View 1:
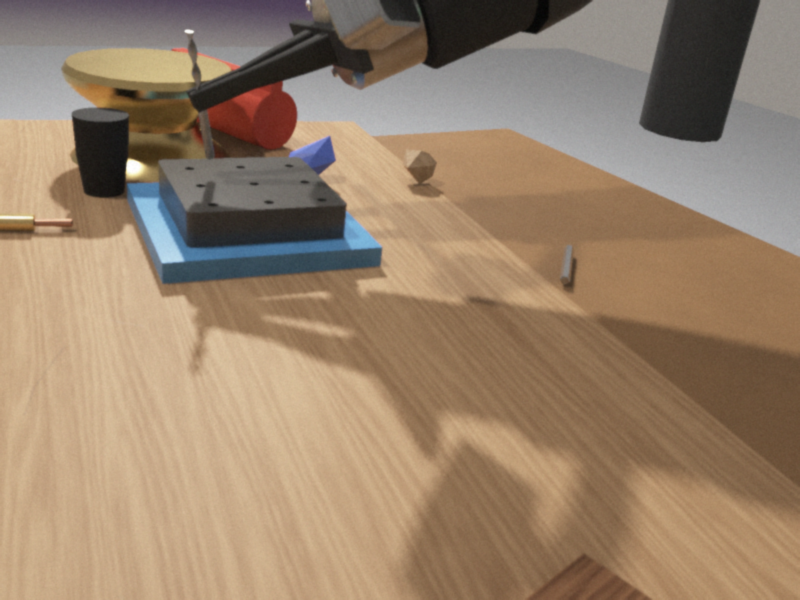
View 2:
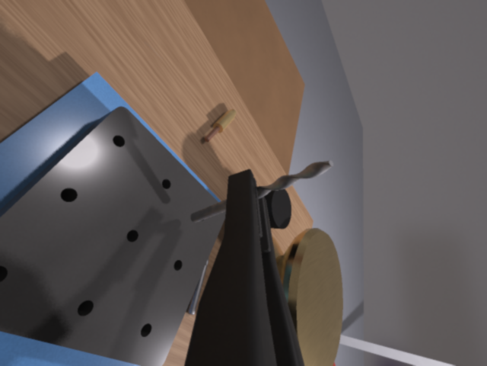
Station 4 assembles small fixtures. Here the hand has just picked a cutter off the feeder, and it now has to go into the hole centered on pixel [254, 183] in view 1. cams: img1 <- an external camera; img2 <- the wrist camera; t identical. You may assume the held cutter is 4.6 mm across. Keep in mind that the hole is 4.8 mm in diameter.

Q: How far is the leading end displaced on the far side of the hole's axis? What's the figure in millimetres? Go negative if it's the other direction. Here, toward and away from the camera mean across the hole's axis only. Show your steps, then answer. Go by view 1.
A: View 1: leading end at (210, 157), hole at (254, 183)
View 2: leading end at (193, 218), hole at (132, 235)
Let g be the gap along the axis, d the offset away from view 1's camera, and s the offset to the right in view 1
s ≈ -22.3 mm
In view 1 it looks 12.1 mm out along the axis: 0.95 g + 0.32 d + 0.01 s = 12.1
In view 2 it looks -9.6 mm across the axis (down is positive): 0.65 d + 0.76 s = -9.6
Solving: g = 9.2 mm, d = 11.3 mm
Final answer: 11.3
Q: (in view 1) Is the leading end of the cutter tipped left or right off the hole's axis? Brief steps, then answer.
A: Leading end at (210, 157)
50 mm back along its center line: (194, 64)
If it were straight, that would be at (211, 59)
The difference has a component of 15.9 px left
At about 2.12 px/mm, that's 15.9 / 2.12 = 7.5 mm
Its tail end leans asin(7.5 / 50) = 9° that way, so its leading end points right
Final answer: right
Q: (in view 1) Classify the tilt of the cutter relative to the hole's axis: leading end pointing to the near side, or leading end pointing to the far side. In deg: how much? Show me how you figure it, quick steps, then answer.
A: If it were straight, the cutter would be seen about 73° from end-on
It's seen about 62° from end-on
Its tail end leans 73 - 62 = 11° to the near side, so its leading end points to the far side
Final answer: far side, 11°
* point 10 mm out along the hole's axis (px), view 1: (254, 165)
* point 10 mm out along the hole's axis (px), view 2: (146, 236)
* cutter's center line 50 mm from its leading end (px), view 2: (286, 181)
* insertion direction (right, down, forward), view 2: [-0.80, 0.11, 0.60]
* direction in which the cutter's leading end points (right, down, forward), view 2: [-0.76, 0.34, 0.55]
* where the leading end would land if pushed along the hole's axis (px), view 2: (181, 218)
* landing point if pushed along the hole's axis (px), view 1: (210, 174)
